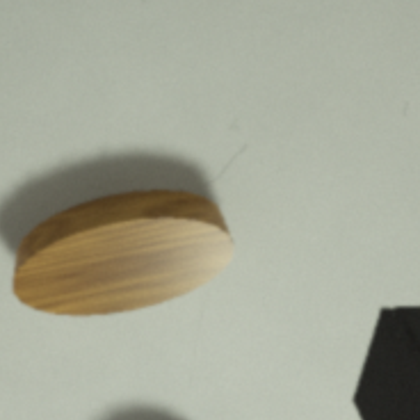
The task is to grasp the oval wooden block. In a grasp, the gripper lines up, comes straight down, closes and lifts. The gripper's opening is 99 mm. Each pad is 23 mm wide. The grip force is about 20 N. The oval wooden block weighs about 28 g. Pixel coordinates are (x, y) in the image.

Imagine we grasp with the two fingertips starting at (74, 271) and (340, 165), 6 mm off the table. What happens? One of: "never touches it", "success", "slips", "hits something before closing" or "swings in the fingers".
hits something before closing
